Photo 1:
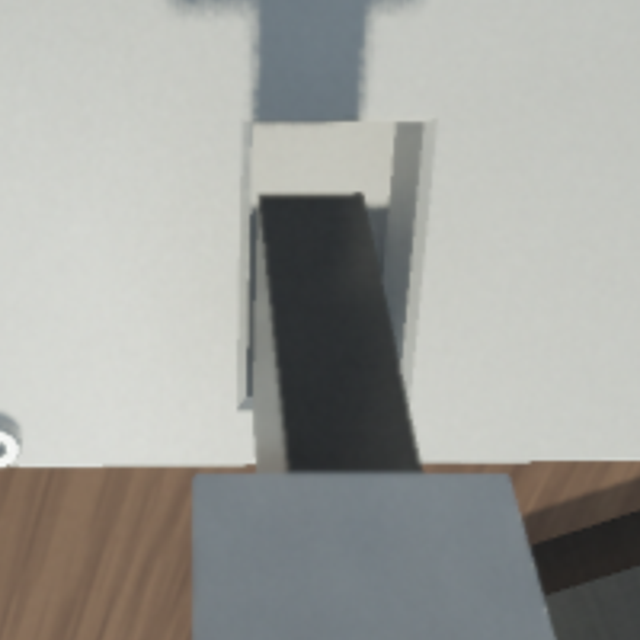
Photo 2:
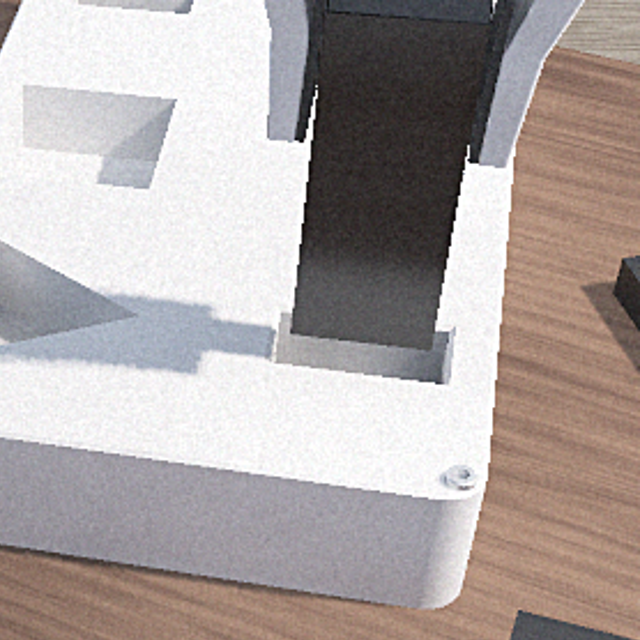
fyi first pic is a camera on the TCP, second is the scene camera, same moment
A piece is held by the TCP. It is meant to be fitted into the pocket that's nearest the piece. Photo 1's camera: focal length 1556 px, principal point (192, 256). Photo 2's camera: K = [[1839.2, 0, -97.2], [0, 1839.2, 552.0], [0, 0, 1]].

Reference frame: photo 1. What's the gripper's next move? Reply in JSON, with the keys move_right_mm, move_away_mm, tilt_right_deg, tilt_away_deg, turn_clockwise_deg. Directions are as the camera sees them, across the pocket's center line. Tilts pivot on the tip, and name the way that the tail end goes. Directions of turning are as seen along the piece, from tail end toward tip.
{"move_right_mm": 3.6, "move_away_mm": 0.7, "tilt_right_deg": 0, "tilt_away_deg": 0, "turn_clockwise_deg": 0}
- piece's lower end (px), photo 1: (304, 308)
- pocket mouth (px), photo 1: (331, 272)
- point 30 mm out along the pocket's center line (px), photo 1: (358, 438)
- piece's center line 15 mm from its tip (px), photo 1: (316, 390)
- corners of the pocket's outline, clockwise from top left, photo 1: (253, 128), (425, 126), (400, 400), (246, 402)
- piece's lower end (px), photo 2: (362, 327)
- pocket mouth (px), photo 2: (360, 343)
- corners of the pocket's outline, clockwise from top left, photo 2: (280, 307), (450, 327), (444, 381), (269, 359)
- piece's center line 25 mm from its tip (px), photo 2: (375, 236)
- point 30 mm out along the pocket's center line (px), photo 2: (377, 235)
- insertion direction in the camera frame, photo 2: [0.06, 0.69, 0.72]
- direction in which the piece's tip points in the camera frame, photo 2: [0.07, 0.69, 0.72]
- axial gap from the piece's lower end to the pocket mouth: 7.4 mm
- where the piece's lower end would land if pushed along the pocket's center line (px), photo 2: (358, 353)
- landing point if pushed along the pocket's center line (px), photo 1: (299, 272)
